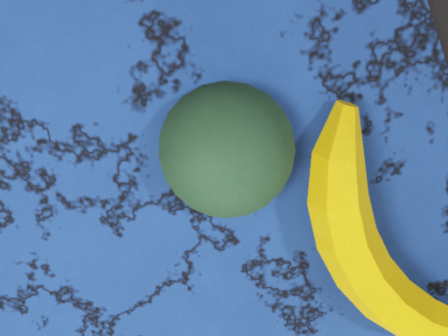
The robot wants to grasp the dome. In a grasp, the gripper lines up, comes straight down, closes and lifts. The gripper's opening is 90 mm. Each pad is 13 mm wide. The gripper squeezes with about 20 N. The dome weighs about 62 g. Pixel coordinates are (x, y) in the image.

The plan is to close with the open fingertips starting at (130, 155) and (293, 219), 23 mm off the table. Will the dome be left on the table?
Yes.
